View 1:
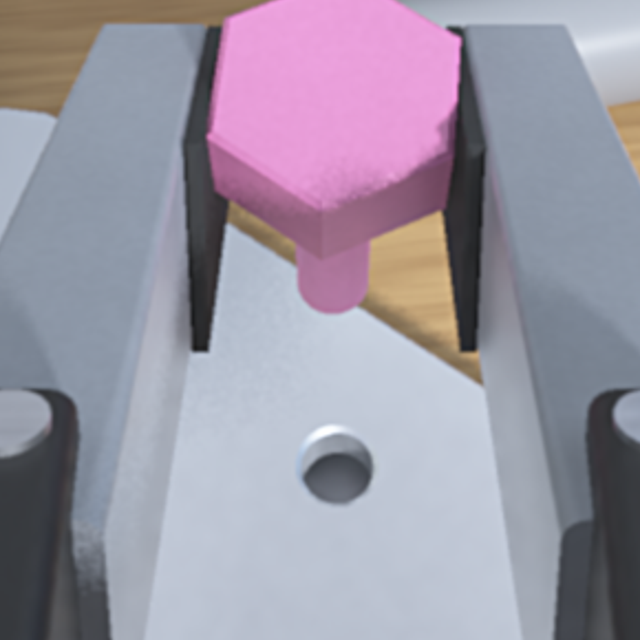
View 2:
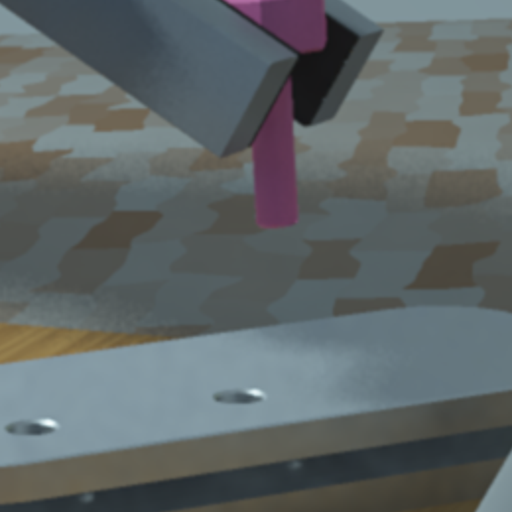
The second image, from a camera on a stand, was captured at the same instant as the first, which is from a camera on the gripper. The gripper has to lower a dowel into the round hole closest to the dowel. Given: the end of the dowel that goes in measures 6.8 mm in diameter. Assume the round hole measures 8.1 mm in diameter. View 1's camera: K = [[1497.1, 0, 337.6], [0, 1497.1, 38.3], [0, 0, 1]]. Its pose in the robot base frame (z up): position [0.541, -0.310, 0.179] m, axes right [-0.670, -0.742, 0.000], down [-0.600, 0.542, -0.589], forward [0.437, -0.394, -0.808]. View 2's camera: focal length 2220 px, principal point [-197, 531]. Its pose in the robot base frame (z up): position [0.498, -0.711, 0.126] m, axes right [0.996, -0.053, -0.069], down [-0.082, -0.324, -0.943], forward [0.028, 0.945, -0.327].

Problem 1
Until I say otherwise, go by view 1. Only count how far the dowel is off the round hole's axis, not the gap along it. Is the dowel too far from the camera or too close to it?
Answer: Too far from the camera, by 6.9 mm.
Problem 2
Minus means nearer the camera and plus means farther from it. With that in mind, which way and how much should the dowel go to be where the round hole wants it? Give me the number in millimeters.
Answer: -6.9 mm
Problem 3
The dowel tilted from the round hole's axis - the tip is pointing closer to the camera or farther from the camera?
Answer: Farther
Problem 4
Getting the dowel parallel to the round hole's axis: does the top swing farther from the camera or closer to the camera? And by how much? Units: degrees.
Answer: Farther, 3 deg
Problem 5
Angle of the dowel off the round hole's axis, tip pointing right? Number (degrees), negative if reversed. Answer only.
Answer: -1
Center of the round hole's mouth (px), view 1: [337, 466]
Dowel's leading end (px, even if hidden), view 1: [332, 283]
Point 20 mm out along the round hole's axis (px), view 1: [337, 393]
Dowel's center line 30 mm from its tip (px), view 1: [334, 131]
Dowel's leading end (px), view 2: [277, 224]
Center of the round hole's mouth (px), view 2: [239, 396]
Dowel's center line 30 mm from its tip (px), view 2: [266, 39]
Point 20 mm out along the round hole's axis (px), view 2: [238, 281]
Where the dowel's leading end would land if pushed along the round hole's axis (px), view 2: [277, 400]
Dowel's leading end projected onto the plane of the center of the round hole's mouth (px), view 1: [333, 405]
